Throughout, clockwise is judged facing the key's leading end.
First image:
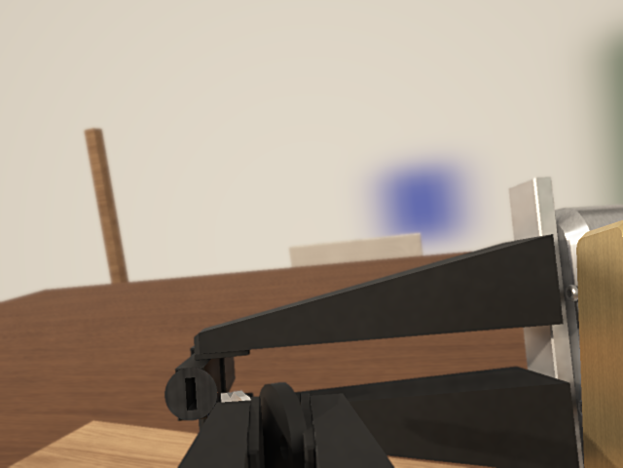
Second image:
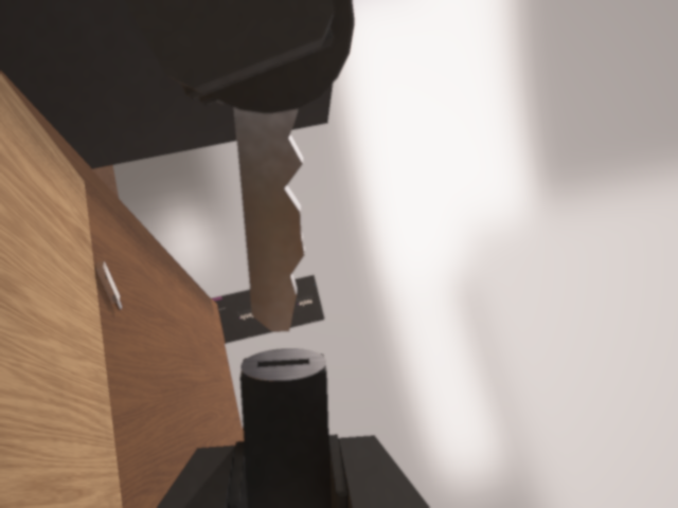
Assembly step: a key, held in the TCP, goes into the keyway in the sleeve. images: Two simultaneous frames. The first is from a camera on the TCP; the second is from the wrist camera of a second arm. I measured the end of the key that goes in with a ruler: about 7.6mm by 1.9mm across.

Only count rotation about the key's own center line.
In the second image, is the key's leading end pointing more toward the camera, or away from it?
Away
